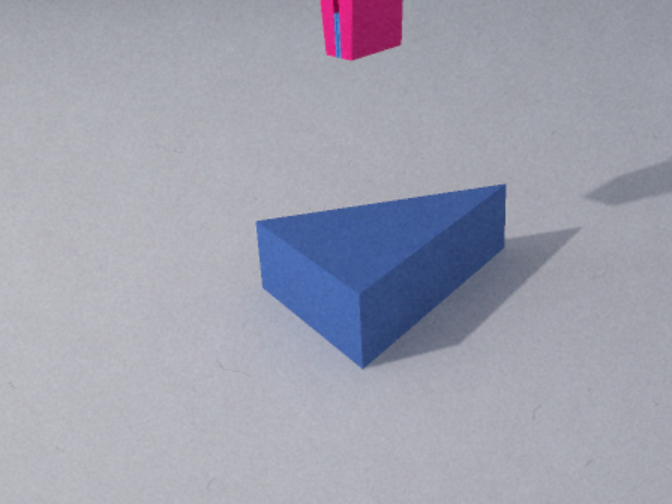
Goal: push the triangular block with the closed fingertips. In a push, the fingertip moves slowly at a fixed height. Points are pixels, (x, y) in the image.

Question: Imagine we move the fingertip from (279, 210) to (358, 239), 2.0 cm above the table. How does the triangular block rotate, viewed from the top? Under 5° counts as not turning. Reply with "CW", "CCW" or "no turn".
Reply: CCW
